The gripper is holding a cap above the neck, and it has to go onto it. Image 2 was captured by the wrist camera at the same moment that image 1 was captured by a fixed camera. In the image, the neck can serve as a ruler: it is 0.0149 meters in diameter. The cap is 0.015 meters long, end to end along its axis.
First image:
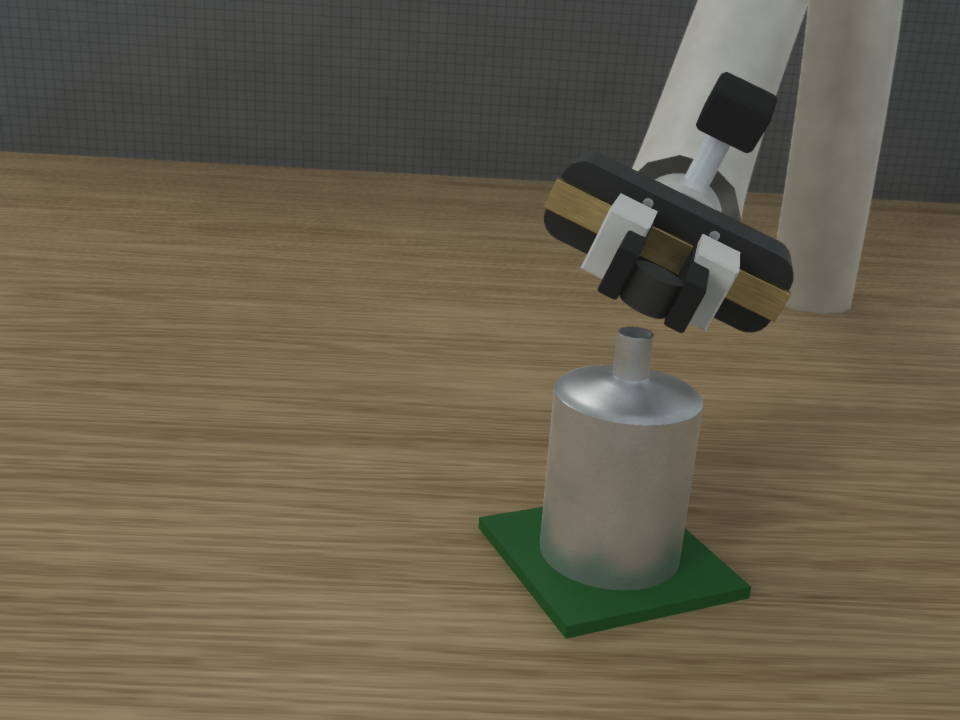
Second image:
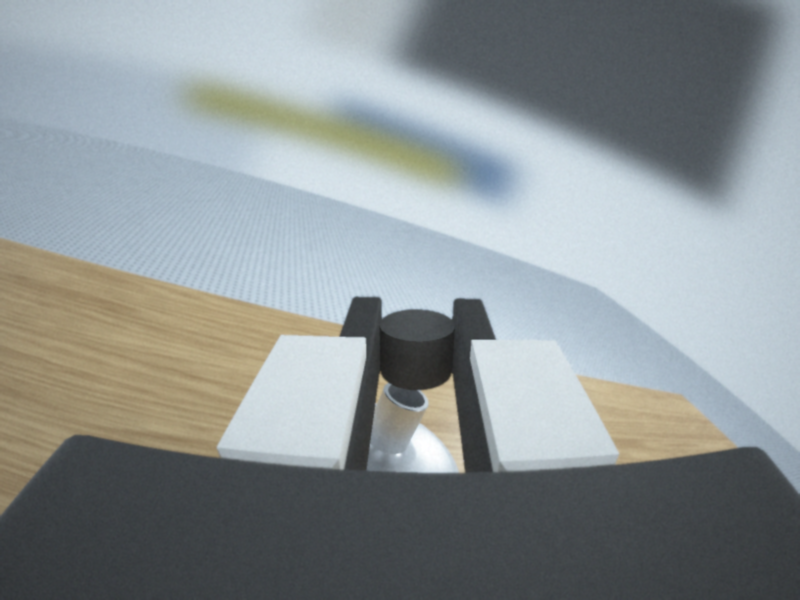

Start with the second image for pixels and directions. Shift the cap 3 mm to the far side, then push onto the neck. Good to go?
No. Tilt the cap's tail end 19° right and 6° to the far side, pivoting on its leading end. Then make that move, and push it straight on.
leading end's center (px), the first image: [642, 305]
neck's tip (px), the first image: [635, 332]
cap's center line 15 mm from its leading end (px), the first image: [659, 273]
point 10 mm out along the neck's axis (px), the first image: [638, 309]
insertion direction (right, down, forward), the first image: [-0.06, 0.93, 0.37]
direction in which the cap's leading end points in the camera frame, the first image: [-0.40, 0.83, 0.39]
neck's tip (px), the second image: [406, 395]
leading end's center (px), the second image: [416, 371]
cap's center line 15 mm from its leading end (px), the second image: [417, 325]
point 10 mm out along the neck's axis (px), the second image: [418, 369]
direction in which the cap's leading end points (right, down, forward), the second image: [-0.01, 0.93, 0.38]
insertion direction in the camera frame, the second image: [-0.35, 0.87, 0.33]
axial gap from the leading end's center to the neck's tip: 11 mm
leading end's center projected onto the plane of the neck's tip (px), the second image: [403, 399]
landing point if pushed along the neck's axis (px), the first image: [639, 330]

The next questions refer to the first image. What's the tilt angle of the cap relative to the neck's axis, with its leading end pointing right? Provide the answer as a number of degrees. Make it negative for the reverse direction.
-20

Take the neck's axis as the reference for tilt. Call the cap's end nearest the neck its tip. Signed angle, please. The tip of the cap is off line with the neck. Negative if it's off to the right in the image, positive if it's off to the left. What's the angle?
20°
